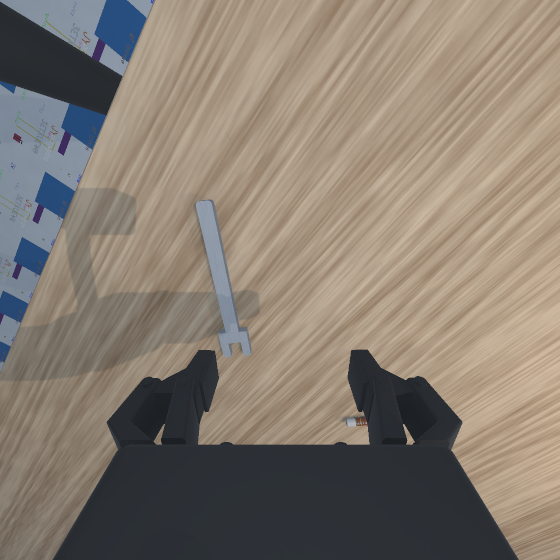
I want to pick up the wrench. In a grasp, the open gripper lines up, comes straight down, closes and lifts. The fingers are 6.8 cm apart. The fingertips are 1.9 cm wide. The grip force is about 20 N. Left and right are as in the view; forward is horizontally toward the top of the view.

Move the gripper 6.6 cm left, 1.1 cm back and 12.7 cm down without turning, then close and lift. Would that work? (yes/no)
yes
